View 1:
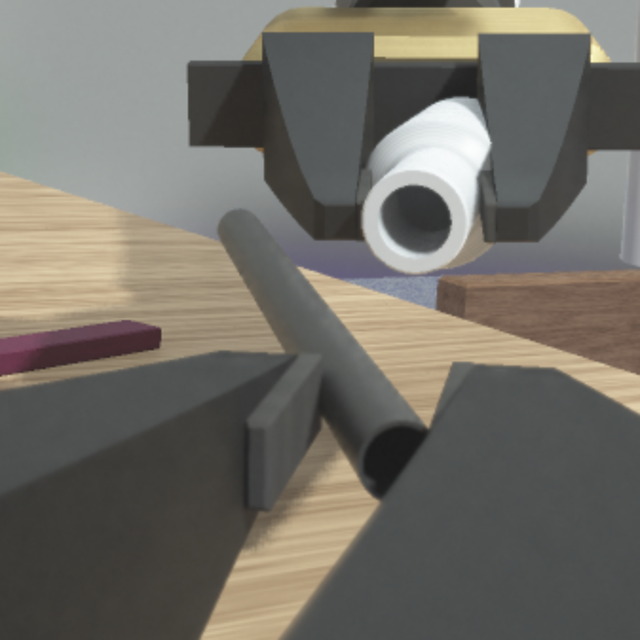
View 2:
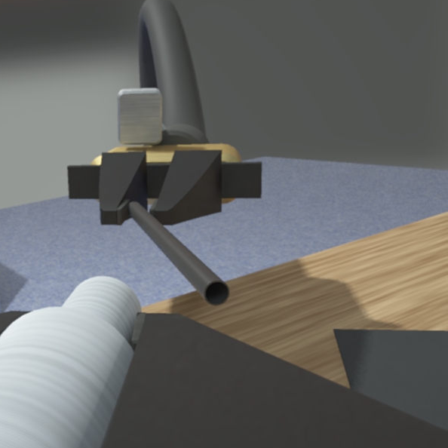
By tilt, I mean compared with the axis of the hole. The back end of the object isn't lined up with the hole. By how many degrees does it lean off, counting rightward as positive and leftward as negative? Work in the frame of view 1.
+19°
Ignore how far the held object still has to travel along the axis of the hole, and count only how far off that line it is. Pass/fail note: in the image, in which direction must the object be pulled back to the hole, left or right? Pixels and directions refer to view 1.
Right
